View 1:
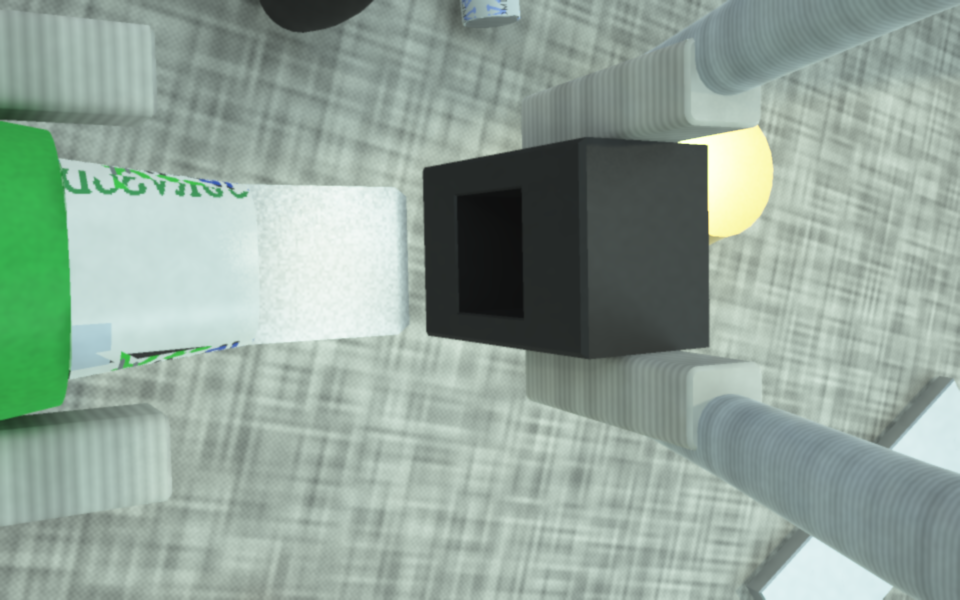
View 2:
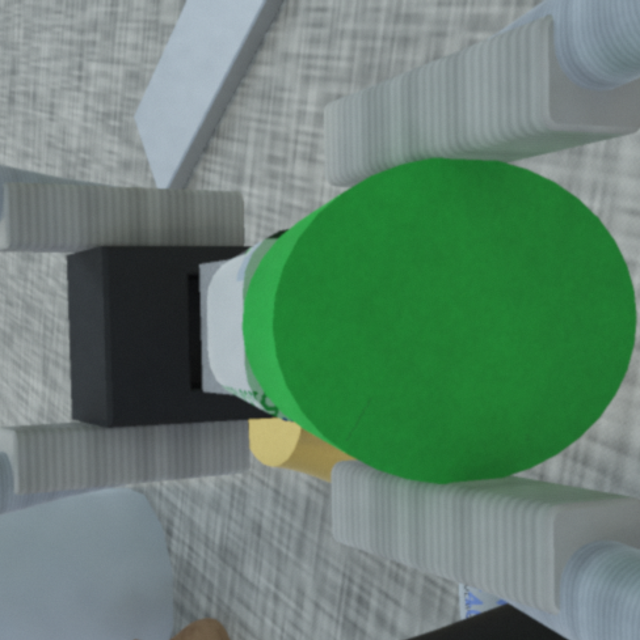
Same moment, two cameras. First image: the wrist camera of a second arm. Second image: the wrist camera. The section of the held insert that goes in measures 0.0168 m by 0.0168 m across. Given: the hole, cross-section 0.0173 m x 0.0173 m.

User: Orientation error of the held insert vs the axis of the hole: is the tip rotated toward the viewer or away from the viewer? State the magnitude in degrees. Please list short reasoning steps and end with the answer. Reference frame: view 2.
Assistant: Tip at [252, 326]
30 mm back along its center line: [365, 323]
If it were straight, that would be at [358, 324]
The difference has a component of 6.6 px away from the viewer
At about 7.8 px/mm, that's 6.6 / 7.8 = 0.8 mm
Its back end leans asin(0.8 / 30) = 2° that way, so its tip points toward the viewer
=> Toward, 2°
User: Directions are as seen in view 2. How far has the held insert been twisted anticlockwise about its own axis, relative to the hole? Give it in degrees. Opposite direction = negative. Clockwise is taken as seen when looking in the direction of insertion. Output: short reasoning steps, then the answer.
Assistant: Across its tip, its midline runs from [251, 272] to [254, 381]
Matched to the hole, that would run from [251, 272] to [254, 381]
So it's rolled about 0°
=> 0
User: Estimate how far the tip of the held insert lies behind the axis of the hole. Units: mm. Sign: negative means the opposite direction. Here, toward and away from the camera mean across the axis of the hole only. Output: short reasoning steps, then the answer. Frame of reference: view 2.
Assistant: View 2: tip at [252, 326], hole at [243, 330]
View 1: tip at [382, 260], hole at [486, 253]
Let g be the gap along the axis, d the offset away from view 2's camera, and s the offset downward in view 2
s ≈ -0.5 mm
In view 2 it looks 1.3 mm out along the axis: 0.39 g + 0.92 d = 1.3
In view 1 it looks 13.0 mm out along the axis: 0.85 g + 0.53 d = 13.0
Solving: g = 19.6 mm, d = -6.9 mm
=> -6.9
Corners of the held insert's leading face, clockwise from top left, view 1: [357, 203], [406, 196], [409, 324], [360, 317]
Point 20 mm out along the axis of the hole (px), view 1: [356, 256]
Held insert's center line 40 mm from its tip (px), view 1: [19, 269]
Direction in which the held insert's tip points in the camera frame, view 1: [0.87, -0.04, 0.50]
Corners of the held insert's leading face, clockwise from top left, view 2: [200, 272], [300, 271], [302, 379], [203, 383]
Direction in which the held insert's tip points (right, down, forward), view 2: [-0.41, -0.04, 0.91]
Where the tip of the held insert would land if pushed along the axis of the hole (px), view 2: [201, 328]
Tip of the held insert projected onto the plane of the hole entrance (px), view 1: [514, 257]
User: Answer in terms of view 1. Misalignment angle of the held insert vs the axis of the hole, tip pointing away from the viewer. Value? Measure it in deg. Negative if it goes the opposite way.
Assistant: -2
